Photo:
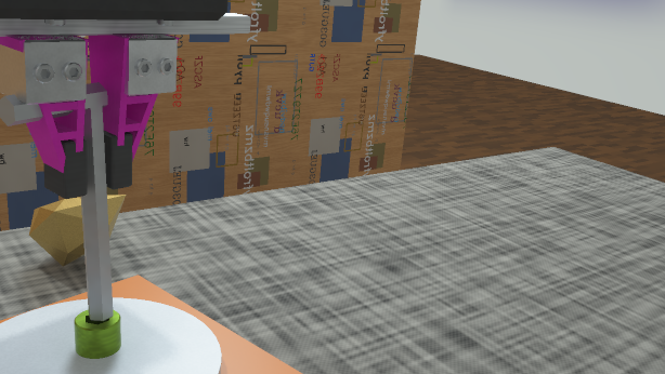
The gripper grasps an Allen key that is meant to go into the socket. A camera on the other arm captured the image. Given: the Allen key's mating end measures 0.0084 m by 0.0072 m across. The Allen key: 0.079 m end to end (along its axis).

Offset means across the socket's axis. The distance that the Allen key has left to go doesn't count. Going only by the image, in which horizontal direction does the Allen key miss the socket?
Rightward

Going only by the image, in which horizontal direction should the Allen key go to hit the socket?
Leftward

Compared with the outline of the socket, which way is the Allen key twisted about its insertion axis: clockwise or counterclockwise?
It's twisted counterclockwise.

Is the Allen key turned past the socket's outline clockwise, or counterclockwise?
counterclockwise
